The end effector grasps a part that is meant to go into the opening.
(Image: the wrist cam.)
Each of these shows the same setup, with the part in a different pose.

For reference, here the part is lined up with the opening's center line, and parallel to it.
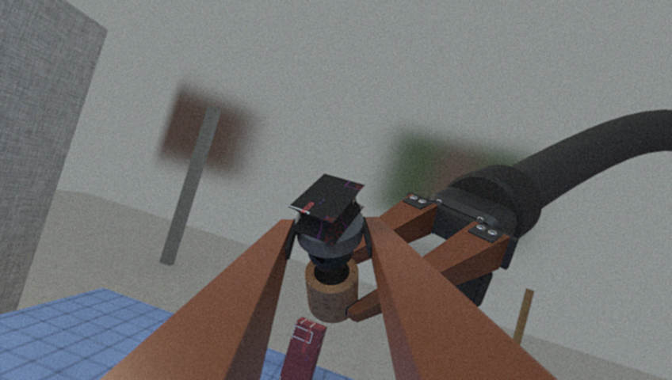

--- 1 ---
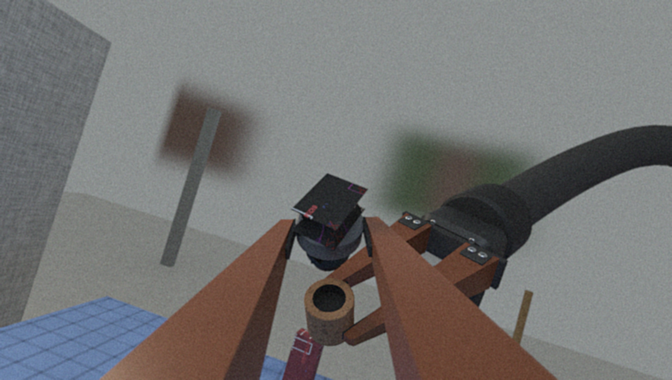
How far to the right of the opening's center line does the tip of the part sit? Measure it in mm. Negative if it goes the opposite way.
0
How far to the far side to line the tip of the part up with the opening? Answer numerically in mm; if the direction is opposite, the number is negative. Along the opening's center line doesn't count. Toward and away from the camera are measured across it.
-3
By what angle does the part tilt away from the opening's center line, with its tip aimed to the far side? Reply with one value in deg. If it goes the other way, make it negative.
6
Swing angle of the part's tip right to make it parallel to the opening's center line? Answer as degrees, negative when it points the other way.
4
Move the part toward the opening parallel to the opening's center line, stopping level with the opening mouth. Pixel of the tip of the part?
(329, 293)
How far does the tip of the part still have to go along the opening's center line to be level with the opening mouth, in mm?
27 mm

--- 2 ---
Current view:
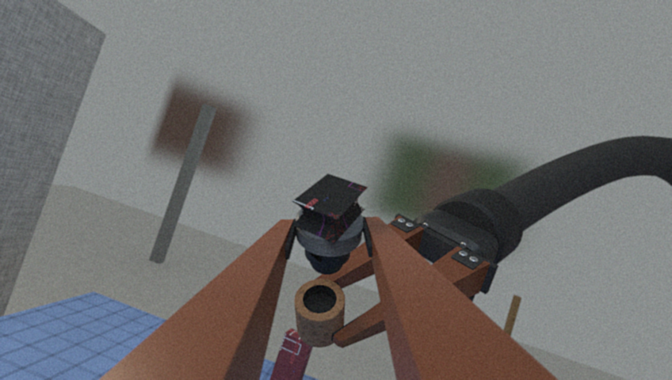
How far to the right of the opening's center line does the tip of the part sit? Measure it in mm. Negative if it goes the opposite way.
4
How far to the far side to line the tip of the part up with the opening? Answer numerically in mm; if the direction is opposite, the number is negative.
0
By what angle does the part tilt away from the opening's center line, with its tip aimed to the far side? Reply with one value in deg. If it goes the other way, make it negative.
-3
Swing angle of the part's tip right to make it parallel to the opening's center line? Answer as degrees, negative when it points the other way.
4
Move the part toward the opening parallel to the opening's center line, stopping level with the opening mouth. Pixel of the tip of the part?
(326, 298)
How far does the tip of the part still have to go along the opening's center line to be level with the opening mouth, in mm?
27 mm

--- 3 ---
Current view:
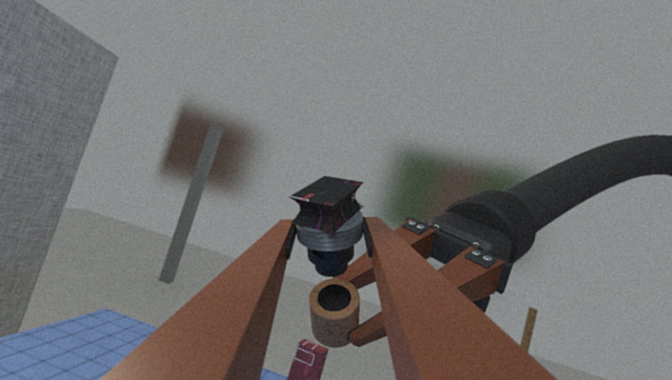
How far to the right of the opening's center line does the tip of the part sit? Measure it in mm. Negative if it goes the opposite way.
-1
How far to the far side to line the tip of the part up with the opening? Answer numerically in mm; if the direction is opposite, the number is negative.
5
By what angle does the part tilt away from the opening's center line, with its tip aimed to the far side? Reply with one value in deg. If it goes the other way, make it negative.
-10
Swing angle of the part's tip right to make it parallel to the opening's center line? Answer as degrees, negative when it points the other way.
0
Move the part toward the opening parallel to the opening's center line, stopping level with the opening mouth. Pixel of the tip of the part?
(333, 304)
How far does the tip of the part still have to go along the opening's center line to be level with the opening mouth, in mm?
27 mm

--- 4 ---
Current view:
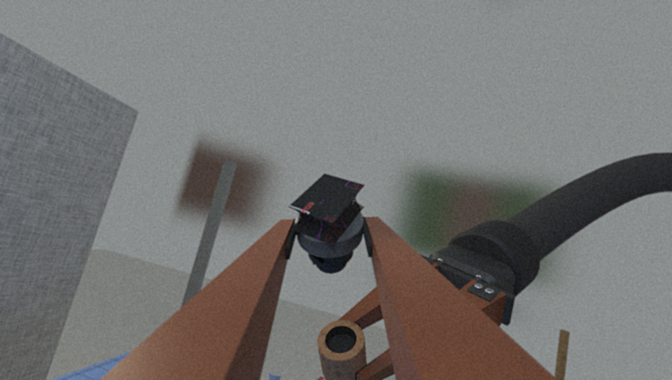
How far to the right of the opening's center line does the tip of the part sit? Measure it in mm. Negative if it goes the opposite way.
0
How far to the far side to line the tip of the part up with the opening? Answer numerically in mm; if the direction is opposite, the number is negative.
0
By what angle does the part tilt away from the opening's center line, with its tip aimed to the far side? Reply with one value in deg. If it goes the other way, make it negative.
8
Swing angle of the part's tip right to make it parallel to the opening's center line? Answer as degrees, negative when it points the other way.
3
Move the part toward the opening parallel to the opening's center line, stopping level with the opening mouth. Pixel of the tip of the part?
(341, 338)
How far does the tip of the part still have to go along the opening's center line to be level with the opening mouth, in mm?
55 mm
